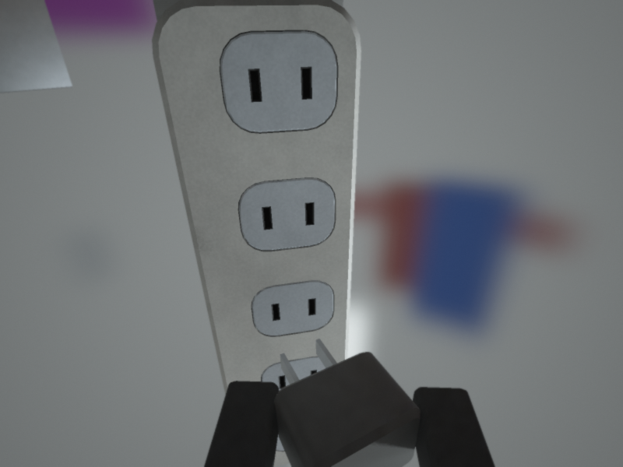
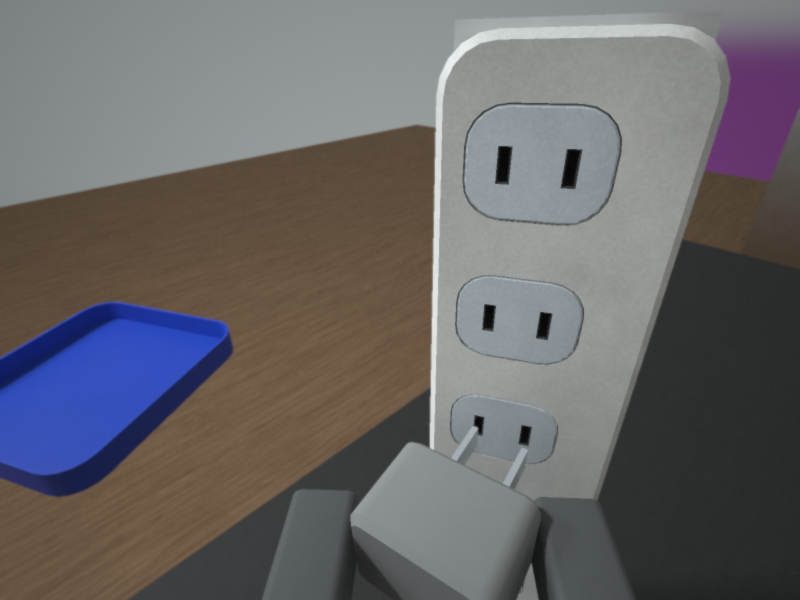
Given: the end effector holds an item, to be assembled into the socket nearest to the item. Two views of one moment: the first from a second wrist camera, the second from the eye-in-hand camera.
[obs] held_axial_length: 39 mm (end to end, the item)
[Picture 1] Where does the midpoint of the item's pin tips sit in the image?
[300, 352]
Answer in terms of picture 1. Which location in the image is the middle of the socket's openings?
[294, 309]
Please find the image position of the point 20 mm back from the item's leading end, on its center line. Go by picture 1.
[330, 401]
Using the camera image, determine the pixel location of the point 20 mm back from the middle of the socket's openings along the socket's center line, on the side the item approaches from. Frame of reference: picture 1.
[303, 354]
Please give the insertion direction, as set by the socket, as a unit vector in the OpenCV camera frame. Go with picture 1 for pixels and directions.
[-0.18, -0.47, 0.86]
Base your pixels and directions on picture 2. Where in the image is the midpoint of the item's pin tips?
[499, 445]
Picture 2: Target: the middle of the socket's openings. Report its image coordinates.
[501, 430]
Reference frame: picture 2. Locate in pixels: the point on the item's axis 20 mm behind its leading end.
[462, 508]
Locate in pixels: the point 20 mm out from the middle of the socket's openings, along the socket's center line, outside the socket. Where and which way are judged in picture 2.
[491, 491]
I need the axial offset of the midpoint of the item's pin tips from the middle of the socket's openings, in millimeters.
12 mm
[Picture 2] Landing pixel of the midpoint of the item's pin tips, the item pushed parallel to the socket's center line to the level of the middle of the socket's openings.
[504, 410]
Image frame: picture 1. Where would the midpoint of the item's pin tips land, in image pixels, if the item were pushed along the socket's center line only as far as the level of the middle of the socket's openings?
[294, 326]
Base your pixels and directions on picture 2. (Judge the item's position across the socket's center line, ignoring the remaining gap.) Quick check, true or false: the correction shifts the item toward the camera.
False
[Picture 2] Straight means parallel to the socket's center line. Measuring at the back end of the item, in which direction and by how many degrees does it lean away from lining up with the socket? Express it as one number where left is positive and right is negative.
+16°
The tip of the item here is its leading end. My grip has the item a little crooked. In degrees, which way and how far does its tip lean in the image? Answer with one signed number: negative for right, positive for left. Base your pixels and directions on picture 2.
-16°
